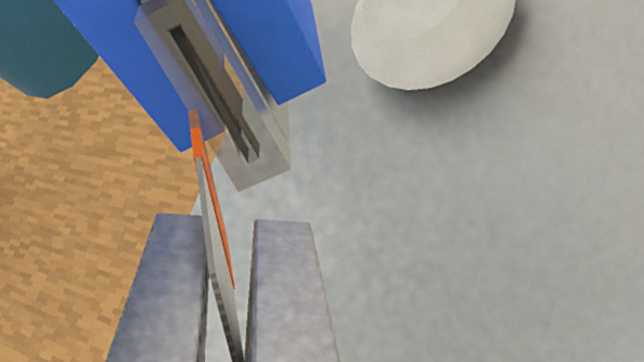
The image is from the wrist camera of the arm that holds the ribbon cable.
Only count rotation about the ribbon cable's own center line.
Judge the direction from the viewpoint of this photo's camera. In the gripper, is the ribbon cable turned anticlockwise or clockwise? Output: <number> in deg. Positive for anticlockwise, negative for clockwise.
13
